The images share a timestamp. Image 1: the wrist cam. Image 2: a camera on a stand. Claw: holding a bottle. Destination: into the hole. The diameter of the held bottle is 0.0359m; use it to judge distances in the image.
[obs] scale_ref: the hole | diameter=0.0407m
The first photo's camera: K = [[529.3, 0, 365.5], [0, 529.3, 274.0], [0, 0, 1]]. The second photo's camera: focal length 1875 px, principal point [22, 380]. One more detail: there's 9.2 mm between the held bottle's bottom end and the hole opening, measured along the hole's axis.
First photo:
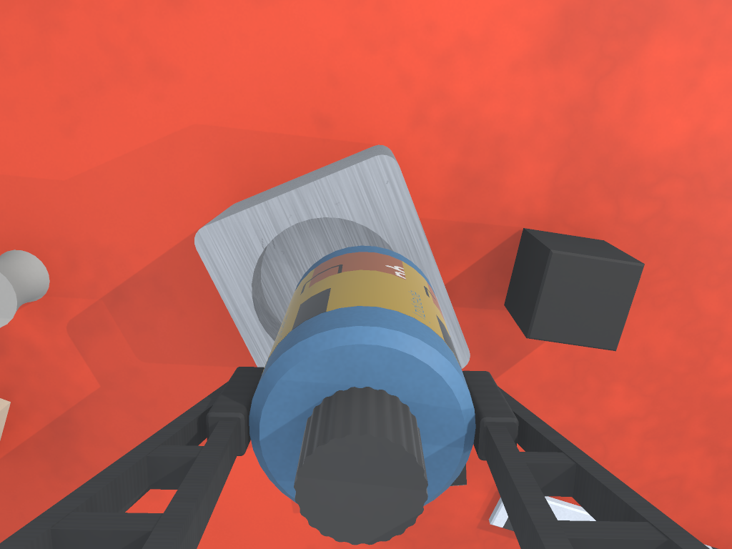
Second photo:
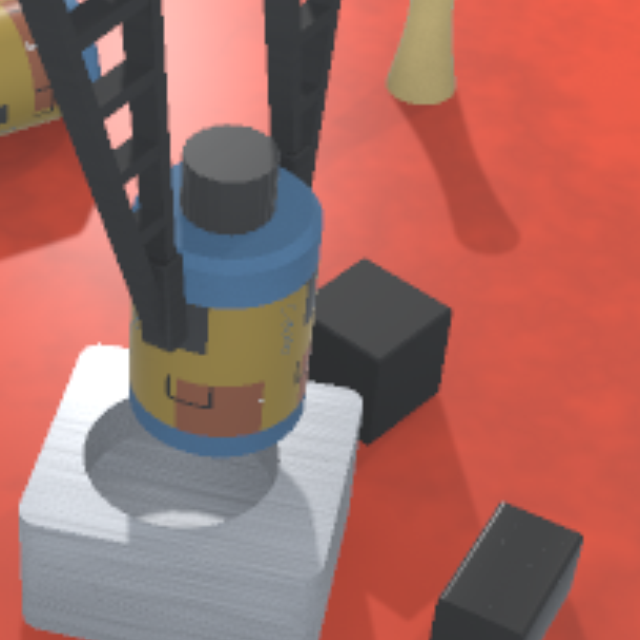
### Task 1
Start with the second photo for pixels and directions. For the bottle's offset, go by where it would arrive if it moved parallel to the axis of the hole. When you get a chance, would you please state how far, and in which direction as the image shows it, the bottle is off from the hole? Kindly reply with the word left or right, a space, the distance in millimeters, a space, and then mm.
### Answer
right 7 mm

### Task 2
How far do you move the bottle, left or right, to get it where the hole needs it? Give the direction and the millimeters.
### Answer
7 mm left

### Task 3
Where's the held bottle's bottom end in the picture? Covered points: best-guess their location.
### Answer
[216, 401]

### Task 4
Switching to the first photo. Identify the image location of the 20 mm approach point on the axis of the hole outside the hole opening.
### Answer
[323, 324]

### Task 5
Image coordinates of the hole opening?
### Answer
[329, 293]

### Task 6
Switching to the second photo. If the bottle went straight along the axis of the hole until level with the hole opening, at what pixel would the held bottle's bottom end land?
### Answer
[214, 433]

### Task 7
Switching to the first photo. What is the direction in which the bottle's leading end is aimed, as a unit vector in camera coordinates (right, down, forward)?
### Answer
[0.00, -0.31, 0.95]

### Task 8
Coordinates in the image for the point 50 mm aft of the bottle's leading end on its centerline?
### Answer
[362, 434]

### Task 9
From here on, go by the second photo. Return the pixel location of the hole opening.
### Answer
[181, 454]

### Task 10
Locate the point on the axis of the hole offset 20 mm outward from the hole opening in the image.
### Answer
[184, 384]

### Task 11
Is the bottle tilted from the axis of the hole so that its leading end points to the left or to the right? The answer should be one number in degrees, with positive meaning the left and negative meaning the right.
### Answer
0

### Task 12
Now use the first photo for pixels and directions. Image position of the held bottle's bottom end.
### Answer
[364, 314]

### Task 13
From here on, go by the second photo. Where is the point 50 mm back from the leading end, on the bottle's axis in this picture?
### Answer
[227, 208]

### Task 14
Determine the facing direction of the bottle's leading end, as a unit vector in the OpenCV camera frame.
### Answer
[0.03, 0.73, 0.68]

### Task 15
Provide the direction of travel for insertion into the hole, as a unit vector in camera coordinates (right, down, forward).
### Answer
[0.03, 0.73, 0.68]

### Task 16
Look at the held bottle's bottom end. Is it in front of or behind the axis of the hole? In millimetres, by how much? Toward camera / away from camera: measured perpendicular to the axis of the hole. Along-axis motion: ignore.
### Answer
Behind, 7 mm

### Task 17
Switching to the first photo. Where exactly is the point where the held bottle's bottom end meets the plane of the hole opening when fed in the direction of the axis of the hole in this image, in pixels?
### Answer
[364, 300]
